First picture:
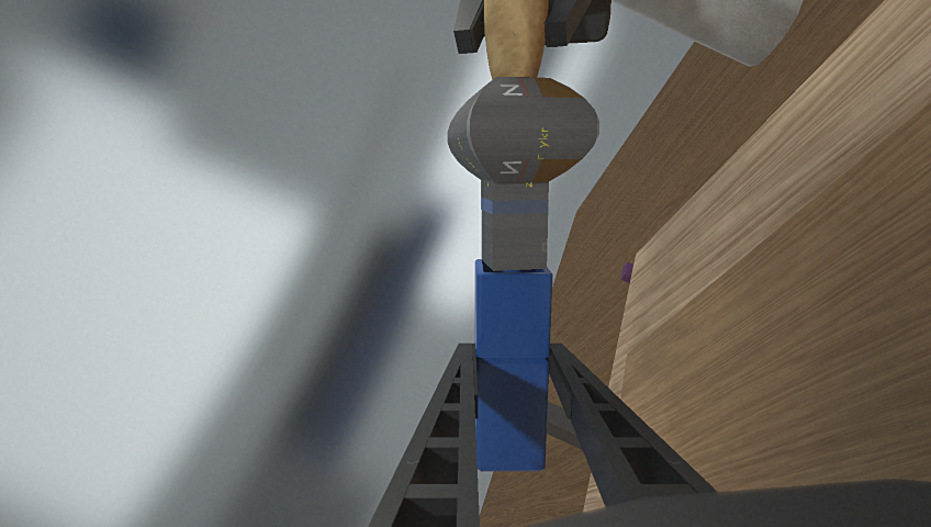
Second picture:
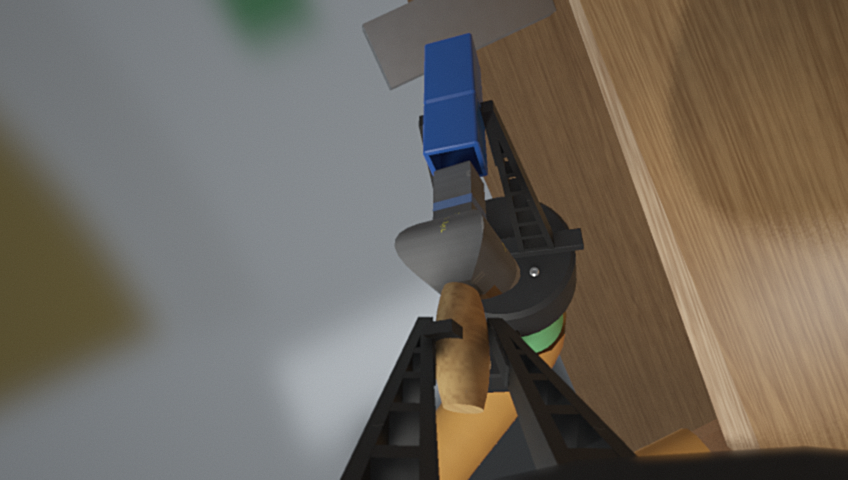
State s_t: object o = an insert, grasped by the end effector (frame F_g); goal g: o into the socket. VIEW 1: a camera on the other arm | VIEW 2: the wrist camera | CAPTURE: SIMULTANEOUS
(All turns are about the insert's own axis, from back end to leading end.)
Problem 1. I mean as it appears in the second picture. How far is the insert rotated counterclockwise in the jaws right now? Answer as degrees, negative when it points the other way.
+27.9
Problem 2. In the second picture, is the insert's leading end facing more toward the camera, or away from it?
Away
